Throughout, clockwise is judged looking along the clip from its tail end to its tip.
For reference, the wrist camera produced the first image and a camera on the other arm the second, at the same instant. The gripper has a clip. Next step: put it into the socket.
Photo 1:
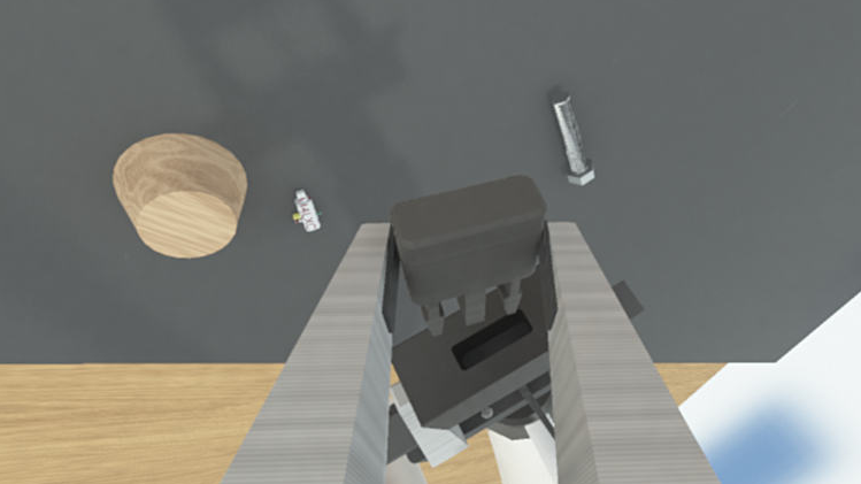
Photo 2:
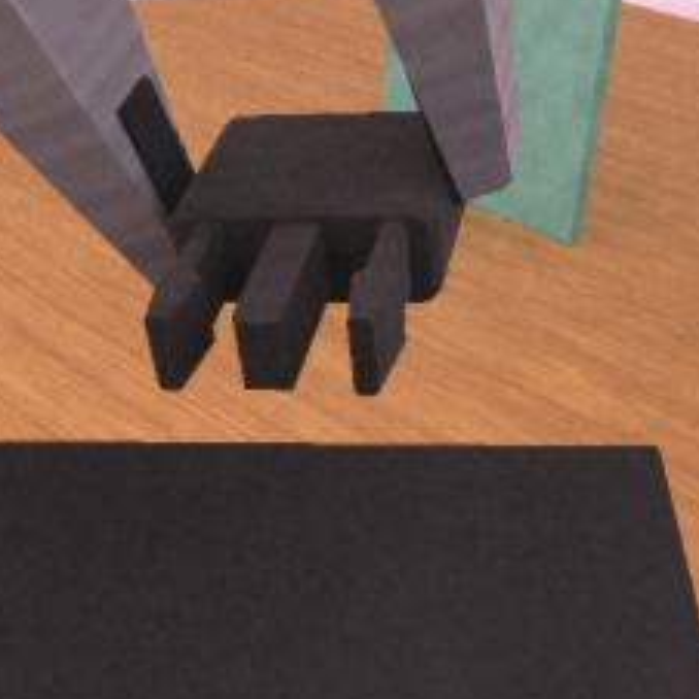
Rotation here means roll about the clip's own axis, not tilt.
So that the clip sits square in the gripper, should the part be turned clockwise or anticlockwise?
clockwise
